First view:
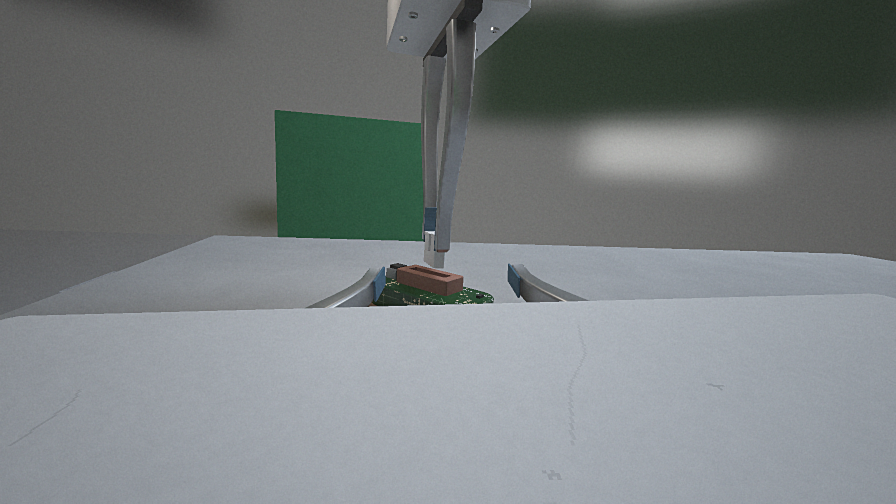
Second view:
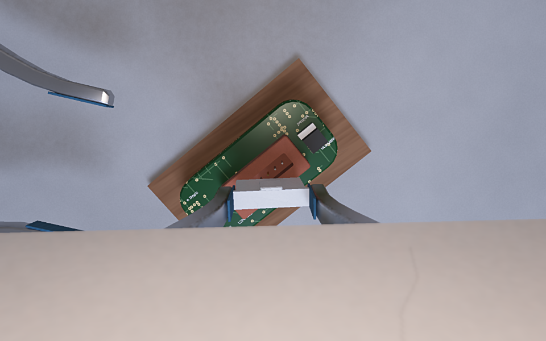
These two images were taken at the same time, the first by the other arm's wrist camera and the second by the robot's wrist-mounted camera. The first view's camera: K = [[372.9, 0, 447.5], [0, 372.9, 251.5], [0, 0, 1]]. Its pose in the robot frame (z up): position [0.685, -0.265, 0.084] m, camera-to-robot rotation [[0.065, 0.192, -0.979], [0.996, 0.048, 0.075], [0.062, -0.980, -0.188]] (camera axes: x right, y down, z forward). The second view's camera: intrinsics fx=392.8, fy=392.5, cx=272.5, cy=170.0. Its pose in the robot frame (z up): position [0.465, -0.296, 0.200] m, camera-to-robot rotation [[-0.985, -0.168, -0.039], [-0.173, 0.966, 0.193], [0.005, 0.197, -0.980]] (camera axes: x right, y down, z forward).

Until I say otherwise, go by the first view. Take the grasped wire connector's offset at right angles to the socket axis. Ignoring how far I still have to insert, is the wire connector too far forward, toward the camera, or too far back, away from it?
It's too far back.

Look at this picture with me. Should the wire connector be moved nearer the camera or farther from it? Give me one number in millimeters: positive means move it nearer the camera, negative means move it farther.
+2 mm

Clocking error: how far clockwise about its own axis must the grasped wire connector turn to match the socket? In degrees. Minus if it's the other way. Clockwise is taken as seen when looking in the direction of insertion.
-38.1

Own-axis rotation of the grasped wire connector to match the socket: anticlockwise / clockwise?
Anticlockwise

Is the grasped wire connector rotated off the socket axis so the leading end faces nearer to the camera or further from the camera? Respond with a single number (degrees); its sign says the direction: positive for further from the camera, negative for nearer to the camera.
-4.5
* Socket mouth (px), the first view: [429, 272]
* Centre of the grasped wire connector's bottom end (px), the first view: [433, 264]
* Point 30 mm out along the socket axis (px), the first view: [432, 223]
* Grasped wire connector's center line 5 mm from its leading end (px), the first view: [433, 256]
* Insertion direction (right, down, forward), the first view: [-0.06, 0.98, 0.19]
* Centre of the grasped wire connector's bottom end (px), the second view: [268, 185]
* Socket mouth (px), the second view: [264, 178]
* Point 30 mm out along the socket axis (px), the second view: [263, 196]
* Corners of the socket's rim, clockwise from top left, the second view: [234, 192], [284, 152], [294, 164], [245, 204]
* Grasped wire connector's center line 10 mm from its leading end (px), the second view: [270, 192]
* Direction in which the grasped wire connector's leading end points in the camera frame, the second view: [-0.08, -0.23, 0.97]
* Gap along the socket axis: 4 mm
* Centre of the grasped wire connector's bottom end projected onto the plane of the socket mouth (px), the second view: [268, 183]
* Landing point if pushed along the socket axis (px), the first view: [432, 271]
